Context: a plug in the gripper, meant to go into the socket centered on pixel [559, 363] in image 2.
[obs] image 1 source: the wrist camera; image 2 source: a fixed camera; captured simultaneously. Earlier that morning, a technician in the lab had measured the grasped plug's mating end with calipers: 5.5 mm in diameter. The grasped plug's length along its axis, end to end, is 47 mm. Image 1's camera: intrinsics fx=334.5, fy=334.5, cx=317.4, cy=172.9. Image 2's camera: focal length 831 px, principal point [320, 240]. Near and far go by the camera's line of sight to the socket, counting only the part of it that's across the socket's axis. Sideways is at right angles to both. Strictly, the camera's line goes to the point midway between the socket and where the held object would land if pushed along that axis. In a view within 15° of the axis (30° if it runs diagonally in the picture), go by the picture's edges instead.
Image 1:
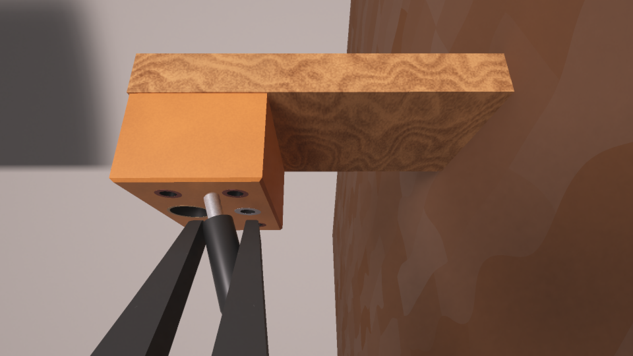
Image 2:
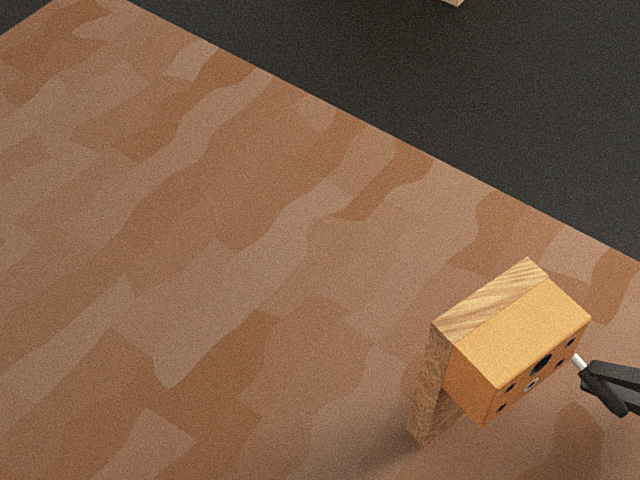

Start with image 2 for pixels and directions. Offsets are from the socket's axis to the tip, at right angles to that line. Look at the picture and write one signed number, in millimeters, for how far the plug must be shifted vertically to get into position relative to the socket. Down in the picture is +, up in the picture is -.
+8.6 mm
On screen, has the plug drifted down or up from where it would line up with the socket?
Up
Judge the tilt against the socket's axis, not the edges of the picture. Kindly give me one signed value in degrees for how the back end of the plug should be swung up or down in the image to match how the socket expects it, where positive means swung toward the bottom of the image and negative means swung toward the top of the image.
-4.9°
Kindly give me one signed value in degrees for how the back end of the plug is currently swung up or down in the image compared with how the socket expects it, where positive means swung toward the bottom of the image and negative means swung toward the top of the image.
+4.9°
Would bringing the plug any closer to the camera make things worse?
Yes
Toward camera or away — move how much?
3.3 mm away from the camera.
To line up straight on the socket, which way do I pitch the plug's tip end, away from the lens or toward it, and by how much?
Away from the lens, 20.4°
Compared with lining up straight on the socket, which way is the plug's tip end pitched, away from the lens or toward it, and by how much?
Toward the lens, 20.4°
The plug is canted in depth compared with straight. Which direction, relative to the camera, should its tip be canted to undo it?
Away from the camera
